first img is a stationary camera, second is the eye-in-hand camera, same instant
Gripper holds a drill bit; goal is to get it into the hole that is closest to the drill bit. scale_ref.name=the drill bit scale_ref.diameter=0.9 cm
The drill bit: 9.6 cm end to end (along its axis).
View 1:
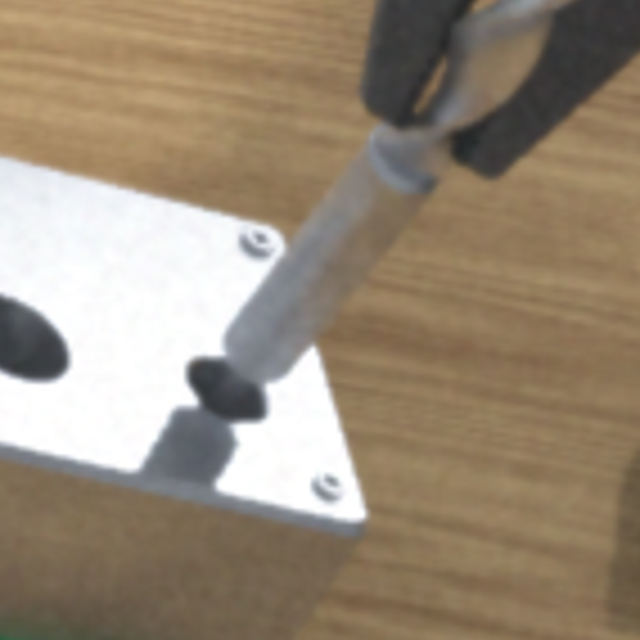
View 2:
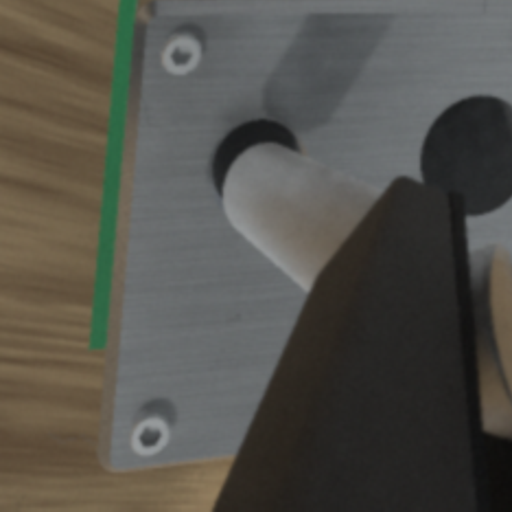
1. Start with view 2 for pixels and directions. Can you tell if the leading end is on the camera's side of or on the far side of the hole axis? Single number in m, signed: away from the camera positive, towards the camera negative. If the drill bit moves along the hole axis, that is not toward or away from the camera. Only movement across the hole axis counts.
-0.0007

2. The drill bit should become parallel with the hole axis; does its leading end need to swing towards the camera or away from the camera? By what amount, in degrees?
15° towards

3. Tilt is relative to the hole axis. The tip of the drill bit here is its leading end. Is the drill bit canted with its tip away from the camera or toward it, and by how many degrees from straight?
Tip away from the camera, 15°

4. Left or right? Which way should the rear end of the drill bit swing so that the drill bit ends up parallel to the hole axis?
left
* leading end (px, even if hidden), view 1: [255, 354]
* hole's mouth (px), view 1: [227, 389]
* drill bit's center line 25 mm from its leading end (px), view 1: [342, 241]
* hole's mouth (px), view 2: [257, 167]
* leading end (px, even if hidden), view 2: [262, 188]
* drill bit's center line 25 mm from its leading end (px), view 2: [332, 232]
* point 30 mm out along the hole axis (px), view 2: [290, 333]
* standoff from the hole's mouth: 0.0064 m
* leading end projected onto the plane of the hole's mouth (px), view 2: [257, 161]
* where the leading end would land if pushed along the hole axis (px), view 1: [229, 393]
